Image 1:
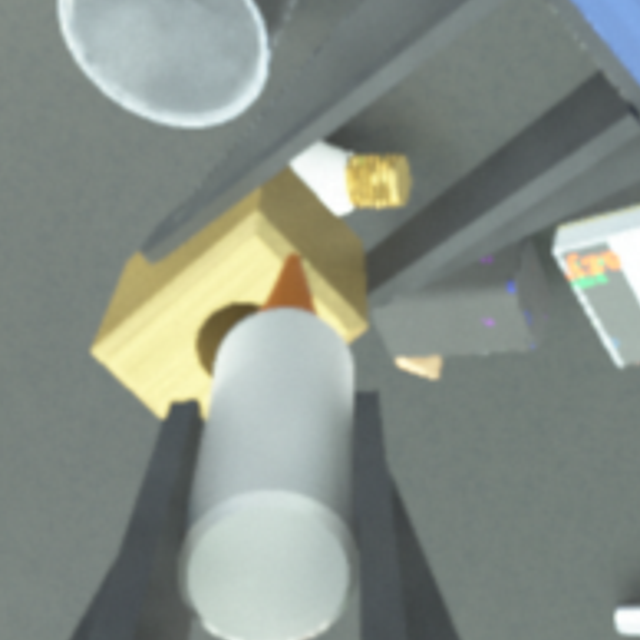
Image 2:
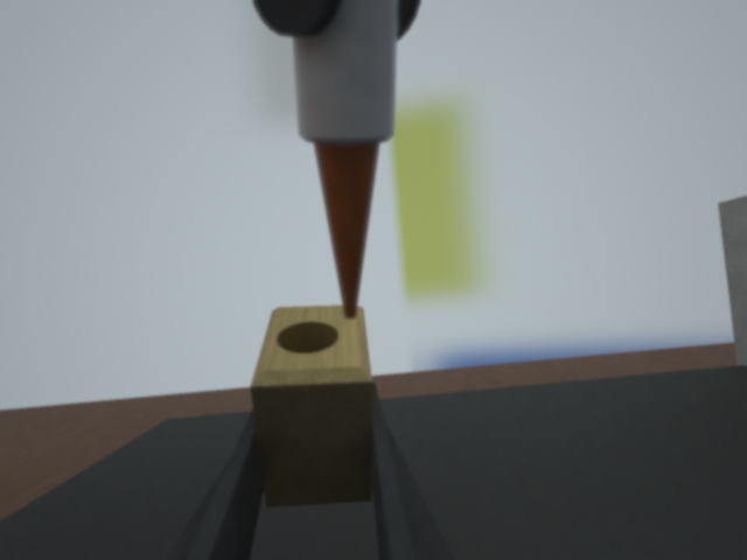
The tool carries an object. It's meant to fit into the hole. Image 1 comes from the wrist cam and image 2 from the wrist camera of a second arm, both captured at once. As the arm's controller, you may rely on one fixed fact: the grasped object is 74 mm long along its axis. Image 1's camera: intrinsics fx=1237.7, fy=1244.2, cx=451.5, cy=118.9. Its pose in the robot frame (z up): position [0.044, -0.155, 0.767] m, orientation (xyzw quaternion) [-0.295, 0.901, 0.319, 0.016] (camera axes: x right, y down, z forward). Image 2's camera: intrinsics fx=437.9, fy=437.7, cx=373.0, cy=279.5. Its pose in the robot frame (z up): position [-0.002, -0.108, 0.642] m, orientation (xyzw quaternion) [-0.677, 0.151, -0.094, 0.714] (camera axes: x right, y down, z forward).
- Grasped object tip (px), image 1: (293, 259)
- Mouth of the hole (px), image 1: (244, 346)
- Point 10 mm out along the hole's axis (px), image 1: (239, 374)
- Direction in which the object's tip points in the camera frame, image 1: [-0.09, -0.27, 0.96]
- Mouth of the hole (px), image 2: (308, 336)
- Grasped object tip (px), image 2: (350, 316)
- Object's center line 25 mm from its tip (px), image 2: (347, 192)
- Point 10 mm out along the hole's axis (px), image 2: (305, 302)
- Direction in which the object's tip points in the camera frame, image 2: [0.00, 0.92, 0.40]
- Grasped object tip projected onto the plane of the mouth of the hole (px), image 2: (351, 385)
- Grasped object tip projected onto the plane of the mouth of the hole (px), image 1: (296, 219)
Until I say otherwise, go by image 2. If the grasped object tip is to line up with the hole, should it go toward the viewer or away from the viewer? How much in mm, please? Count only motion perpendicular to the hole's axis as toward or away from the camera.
Away, 21.5 mm
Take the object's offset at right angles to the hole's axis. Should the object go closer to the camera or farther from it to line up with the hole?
Farther
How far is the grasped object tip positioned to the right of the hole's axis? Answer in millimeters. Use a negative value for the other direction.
+9.7
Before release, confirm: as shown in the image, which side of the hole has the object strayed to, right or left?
Right
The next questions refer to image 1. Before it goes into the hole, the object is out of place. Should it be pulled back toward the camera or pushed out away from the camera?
Pushed out
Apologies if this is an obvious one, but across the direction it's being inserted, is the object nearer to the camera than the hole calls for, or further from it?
nearer
